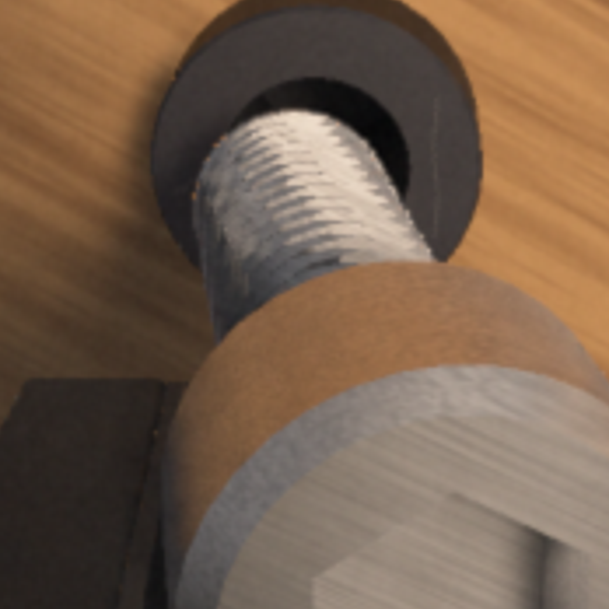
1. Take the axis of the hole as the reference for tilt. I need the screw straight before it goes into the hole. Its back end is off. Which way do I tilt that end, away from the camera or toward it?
Away from the camera.
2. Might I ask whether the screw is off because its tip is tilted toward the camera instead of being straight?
No
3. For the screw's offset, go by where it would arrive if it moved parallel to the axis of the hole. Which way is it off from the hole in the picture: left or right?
Left
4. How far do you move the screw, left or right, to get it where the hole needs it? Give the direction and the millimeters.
1.7 mm right
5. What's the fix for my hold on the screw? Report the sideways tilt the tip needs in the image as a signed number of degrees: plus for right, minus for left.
10°
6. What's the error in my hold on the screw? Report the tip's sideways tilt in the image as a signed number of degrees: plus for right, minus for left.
-10°
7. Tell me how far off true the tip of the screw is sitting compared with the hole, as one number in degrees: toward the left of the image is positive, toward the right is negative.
10°
